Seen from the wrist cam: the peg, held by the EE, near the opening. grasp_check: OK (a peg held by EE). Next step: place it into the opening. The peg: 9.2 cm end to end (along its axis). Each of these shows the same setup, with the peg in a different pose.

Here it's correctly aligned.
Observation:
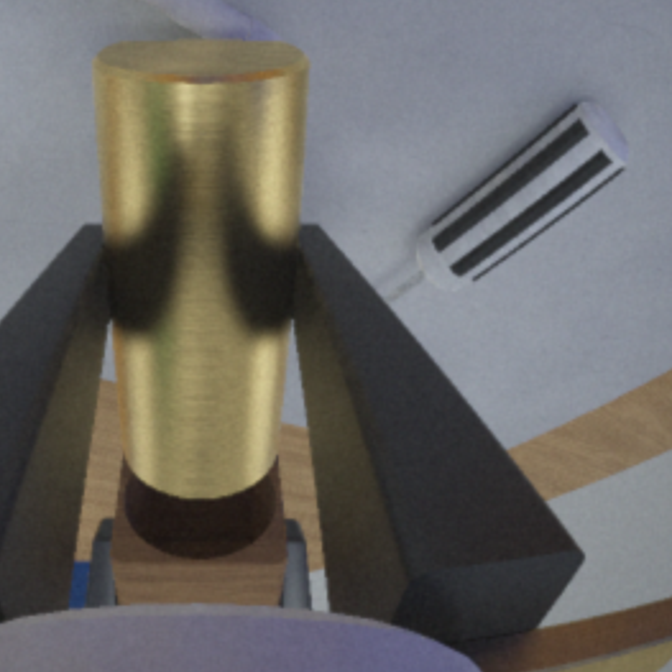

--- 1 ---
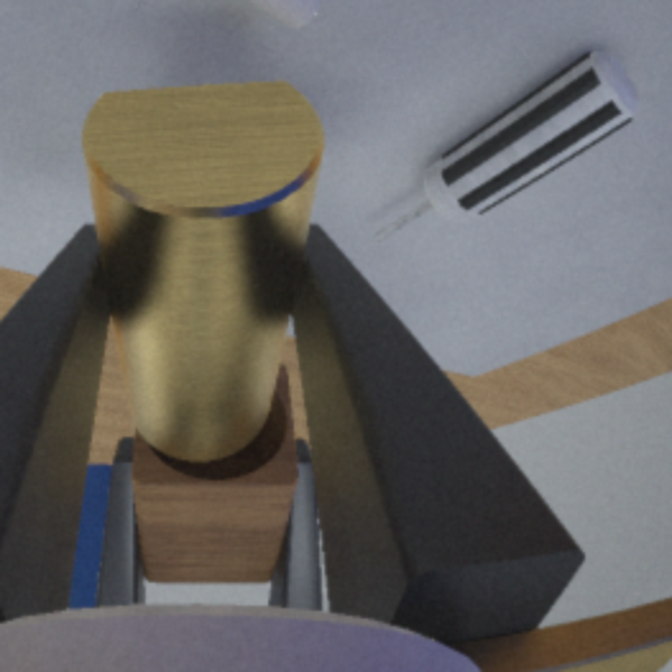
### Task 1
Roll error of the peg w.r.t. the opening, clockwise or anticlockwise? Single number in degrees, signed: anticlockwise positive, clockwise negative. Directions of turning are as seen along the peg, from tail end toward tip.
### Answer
6.6
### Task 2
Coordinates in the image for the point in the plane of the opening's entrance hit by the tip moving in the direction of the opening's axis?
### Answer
(198,421)

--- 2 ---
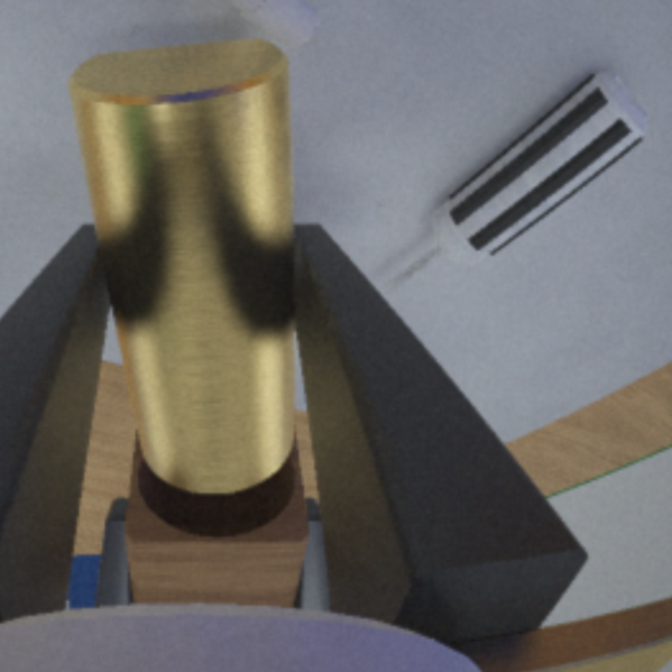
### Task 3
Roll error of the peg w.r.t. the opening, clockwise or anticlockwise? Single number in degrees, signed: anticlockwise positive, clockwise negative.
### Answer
0.0
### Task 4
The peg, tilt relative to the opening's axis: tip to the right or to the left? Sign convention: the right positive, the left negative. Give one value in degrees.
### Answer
5.0
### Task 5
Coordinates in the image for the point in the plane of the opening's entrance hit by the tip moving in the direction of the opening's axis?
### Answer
(216,466)

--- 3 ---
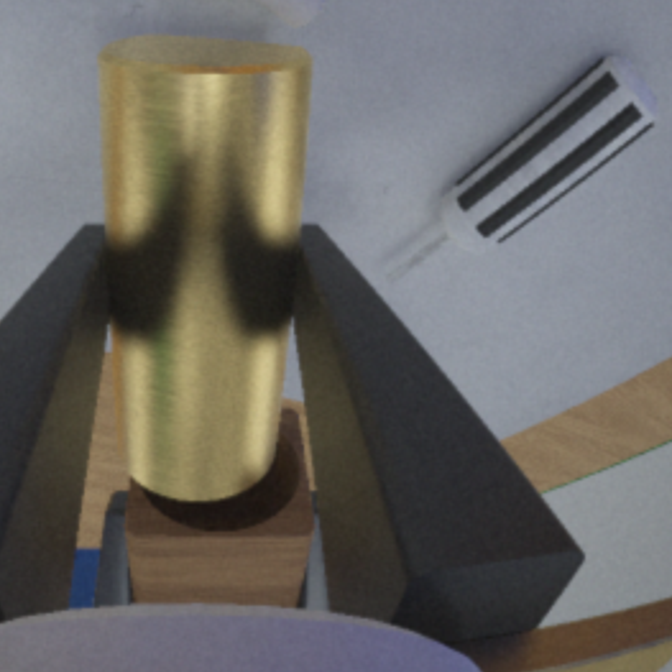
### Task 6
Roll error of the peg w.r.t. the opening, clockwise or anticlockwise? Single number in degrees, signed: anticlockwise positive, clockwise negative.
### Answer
-21.8
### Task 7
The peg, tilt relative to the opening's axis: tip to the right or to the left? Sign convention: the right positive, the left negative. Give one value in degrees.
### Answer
-1.0
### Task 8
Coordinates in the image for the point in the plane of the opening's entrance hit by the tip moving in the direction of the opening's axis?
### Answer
(196,466)
